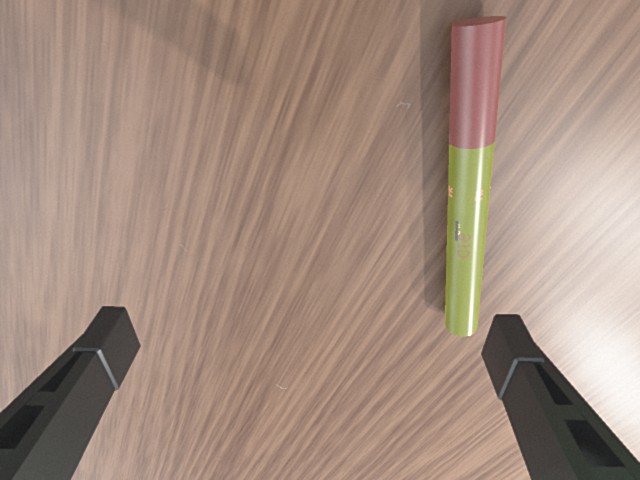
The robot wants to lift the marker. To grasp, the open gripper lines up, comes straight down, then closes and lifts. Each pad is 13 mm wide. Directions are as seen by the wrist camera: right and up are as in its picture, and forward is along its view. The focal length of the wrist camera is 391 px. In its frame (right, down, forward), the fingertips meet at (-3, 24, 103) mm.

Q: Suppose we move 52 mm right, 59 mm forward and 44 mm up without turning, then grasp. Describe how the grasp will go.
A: It's held firmly, and lifts cleanly.
